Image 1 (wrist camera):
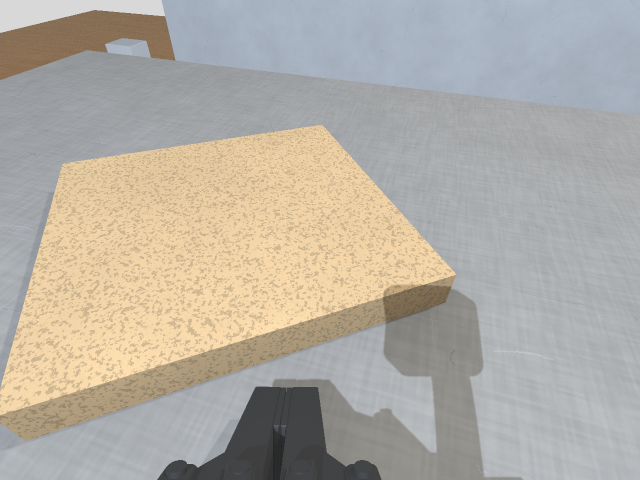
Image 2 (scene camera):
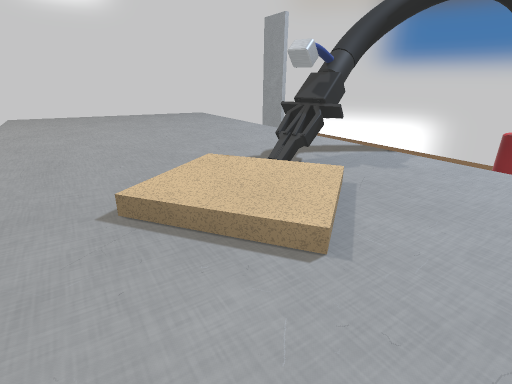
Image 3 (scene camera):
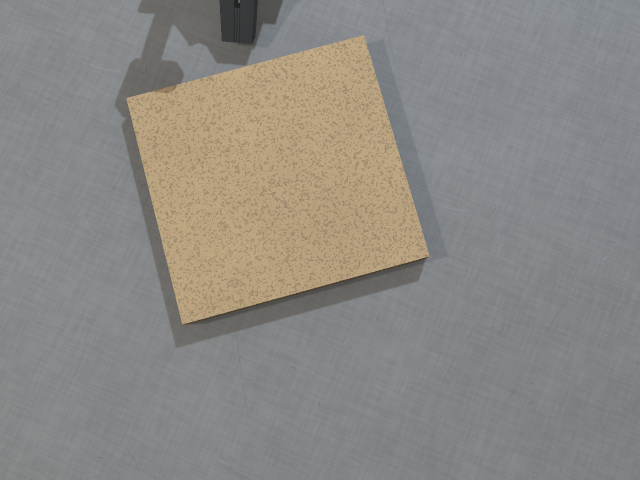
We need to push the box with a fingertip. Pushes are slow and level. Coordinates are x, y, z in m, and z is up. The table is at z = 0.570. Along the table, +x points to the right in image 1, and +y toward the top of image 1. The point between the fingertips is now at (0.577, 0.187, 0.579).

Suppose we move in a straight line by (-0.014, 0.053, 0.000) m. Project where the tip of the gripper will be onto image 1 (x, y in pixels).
(265, 299)

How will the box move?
It slides along with almost no turn.
